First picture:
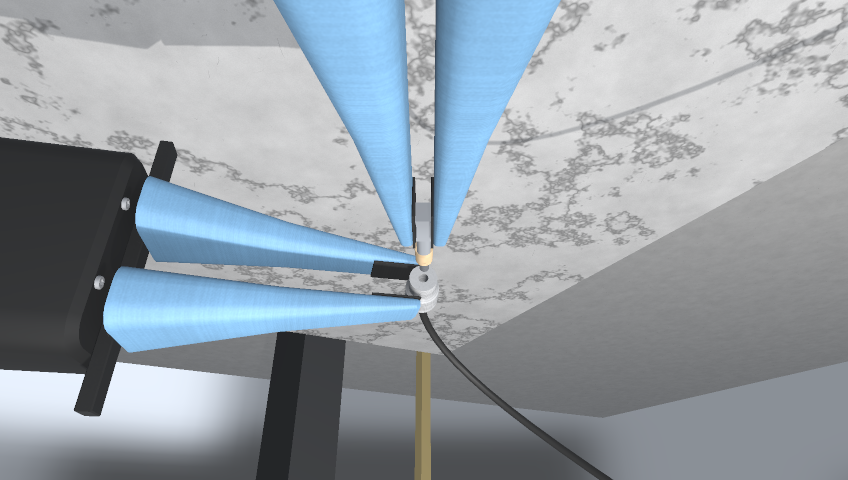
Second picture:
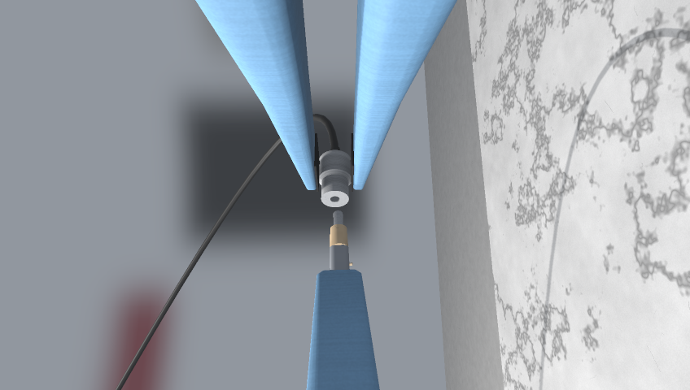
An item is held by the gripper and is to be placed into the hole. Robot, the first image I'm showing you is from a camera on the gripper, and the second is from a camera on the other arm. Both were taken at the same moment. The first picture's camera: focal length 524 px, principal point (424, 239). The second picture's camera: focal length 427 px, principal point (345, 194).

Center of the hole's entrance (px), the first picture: (423, 277)
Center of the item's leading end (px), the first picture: (424, 267)
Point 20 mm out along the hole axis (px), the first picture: (425, 257)
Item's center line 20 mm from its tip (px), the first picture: (423, 244)
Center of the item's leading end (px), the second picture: (338, 213)
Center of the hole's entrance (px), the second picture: (335, 199)
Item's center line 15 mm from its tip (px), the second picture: (339, 242)
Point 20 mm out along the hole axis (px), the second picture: (334, 238)
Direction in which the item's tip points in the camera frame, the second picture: [-0.04, -0.76, 0.65]
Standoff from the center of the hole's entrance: 7.5 mm
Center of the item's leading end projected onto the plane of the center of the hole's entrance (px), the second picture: (337, 199)
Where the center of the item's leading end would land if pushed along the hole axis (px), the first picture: (423, 275)

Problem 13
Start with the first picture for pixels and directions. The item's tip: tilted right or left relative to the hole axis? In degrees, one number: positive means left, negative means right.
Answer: -3

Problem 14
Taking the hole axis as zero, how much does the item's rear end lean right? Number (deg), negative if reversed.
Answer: -3

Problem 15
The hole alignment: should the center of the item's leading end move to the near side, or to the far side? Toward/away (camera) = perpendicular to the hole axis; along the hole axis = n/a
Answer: Near side

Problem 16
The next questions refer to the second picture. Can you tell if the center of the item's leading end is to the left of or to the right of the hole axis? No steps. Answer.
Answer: Right

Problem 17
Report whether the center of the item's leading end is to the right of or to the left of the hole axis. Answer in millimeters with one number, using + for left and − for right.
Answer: -1.3
